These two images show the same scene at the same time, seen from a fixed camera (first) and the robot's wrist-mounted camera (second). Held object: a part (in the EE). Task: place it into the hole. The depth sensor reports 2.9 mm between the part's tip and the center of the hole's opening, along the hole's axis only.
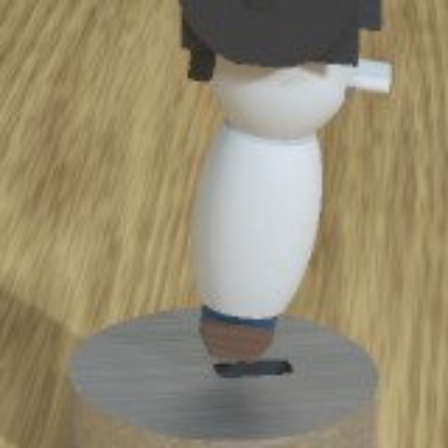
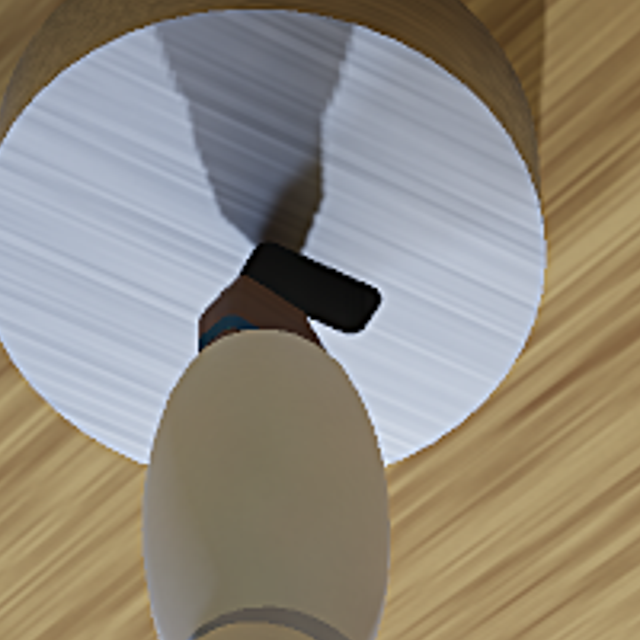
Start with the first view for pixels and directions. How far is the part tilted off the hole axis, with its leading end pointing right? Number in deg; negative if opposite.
-7

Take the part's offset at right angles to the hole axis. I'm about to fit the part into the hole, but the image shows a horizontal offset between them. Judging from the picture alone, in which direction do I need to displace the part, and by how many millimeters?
Right, 3 mm.

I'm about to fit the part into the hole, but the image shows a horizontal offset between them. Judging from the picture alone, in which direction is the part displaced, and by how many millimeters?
Left, 3 mm.

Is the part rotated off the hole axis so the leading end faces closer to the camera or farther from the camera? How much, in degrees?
farther, 4°

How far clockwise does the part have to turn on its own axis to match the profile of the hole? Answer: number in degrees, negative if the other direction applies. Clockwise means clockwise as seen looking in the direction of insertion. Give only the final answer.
-15

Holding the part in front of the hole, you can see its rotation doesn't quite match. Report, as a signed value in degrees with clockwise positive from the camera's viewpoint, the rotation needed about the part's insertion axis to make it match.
-15 degrees

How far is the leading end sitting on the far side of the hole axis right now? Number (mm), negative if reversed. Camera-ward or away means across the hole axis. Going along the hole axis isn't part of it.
-2

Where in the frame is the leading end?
(232, 354)

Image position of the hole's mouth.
(253, 368)

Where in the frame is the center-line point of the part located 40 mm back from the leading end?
(275, 94)

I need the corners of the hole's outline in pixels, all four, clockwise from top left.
(211, 363), (287, 358), (295, 373), (218, 378)

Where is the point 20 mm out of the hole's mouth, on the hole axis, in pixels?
(257, 237)

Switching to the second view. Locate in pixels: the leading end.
(263, 305)

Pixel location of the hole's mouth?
(310, 288)

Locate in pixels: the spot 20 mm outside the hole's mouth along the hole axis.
(303, 451)

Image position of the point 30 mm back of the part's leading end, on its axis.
(267, 606)

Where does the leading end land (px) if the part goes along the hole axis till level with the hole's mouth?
(265, 283)

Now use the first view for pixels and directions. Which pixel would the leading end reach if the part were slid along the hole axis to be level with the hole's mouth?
(232, 373)
